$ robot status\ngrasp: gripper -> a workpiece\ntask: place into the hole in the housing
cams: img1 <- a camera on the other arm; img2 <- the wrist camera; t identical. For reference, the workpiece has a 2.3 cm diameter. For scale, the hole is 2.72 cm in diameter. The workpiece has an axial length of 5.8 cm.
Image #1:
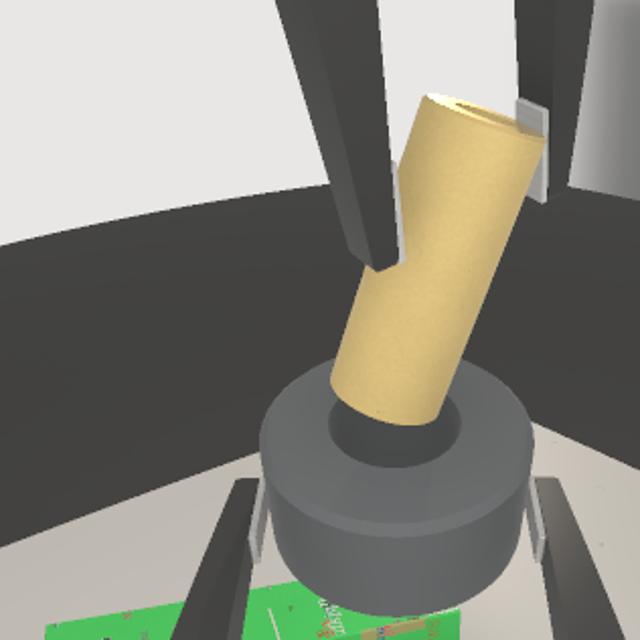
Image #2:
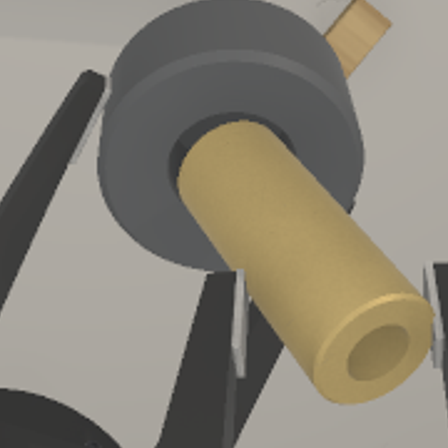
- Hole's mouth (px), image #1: [394, 420]
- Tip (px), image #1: [385, 392]
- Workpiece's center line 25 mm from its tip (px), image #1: [425, 281]
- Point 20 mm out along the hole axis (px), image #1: [394, 341]
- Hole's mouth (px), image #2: [232, 168]
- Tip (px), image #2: [231, 171]
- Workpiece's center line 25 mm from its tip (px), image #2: [286, 239]
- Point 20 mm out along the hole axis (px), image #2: [237, 226]
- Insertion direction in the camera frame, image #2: [-0.13, -0.68, 0.72]
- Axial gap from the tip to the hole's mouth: 6 mm
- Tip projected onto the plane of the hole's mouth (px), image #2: [230, 156]
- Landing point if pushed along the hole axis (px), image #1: [385, 413]
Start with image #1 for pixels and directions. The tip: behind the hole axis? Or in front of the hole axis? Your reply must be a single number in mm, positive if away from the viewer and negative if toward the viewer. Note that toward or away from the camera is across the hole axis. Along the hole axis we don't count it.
+2
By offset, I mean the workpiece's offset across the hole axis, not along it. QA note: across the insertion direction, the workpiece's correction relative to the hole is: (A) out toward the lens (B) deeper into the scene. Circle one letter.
A
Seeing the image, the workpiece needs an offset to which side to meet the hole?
The right
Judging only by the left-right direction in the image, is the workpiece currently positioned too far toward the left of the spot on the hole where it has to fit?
Yes
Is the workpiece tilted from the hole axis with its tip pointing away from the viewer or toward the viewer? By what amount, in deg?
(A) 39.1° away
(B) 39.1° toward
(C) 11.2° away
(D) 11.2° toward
D
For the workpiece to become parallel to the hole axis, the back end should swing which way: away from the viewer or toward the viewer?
Toward
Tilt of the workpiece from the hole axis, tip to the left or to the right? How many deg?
18.0° left
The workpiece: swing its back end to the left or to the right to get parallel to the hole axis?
Left
